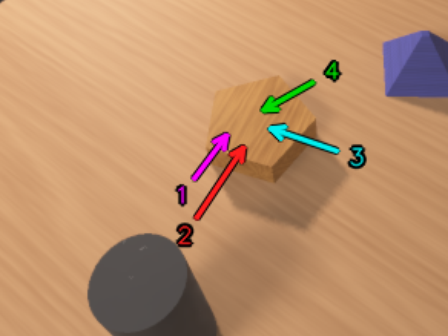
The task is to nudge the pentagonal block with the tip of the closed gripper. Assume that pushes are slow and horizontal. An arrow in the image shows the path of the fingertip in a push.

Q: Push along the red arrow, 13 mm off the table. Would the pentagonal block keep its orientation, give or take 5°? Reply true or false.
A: true
